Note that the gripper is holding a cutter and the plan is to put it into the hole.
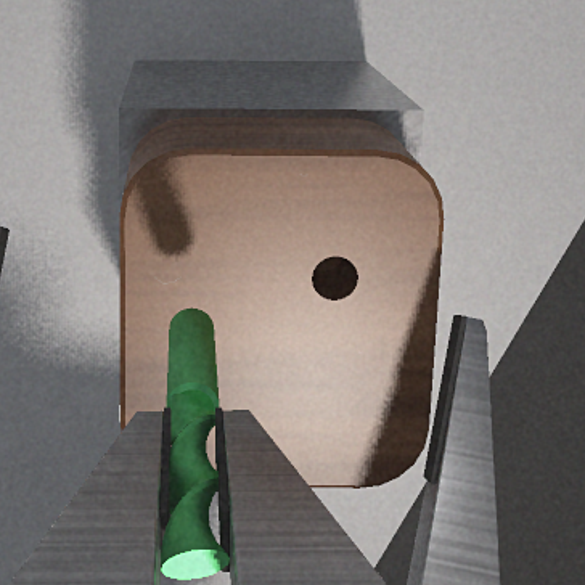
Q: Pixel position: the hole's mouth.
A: (335, 278)

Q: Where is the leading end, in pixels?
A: (191, 327)

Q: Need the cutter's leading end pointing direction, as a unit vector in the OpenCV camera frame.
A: [0.03, -0.27, 0.96]

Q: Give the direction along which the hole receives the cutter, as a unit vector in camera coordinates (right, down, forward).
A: [0.03, -0.27, 0.96]

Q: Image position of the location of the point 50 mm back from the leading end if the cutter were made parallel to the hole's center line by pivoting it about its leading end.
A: (194, 487)

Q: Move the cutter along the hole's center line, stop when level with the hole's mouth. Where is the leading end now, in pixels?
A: (190, 288)
